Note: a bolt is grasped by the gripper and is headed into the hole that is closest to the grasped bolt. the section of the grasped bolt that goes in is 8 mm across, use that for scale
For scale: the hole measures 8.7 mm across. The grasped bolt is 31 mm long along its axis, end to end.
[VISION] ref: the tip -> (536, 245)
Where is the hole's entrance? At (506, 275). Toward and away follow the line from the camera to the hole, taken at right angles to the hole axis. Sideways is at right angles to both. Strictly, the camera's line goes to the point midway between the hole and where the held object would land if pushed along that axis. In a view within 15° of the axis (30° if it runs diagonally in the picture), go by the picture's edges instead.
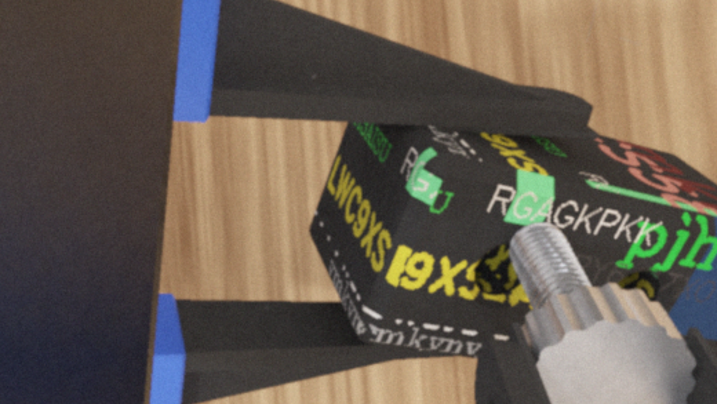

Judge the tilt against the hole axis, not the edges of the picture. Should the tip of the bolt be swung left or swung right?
It should be swung left.
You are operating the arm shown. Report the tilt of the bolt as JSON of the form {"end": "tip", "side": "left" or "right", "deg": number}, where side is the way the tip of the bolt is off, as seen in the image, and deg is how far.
{"end": "tip", "side": "right", "deg": 9}
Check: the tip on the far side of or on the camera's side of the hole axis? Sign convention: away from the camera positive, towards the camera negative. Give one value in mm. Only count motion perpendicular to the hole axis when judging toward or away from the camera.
-1.7
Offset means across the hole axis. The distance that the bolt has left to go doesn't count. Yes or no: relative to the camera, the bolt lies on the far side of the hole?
No
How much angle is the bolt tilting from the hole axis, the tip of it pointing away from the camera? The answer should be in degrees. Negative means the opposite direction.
8
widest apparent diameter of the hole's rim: 62 px
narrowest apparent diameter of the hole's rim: 46 px
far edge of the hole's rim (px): (521, 292)
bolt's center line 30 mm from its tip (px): (603, 384)
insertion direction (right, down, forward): [-0.23, -0.51, 0.83]
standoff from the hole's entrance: 0.9 mm
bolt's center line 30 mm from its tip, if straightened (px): (658, 380)
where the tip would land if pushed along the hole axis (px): (533, 242)
